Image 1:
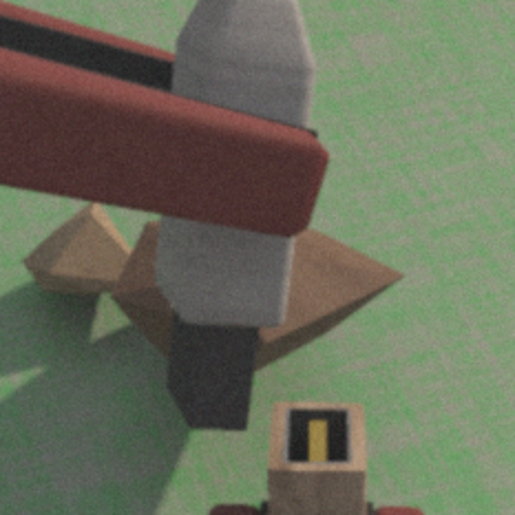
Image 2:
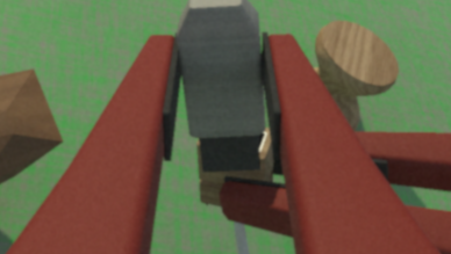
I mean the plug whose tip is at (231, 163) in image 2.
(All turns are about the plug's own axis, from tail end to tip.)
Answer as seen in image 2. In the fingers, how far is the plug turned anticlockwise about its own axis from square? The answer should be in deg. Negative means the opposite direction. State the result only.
-2
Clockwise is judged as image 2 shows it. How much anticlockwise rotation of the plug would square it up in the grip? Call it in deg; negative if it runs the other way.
2
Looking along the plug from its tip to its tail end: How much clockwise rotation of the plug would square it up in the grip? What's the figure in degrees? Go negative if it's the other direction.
2
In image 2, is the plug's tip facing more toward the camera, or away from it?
Away
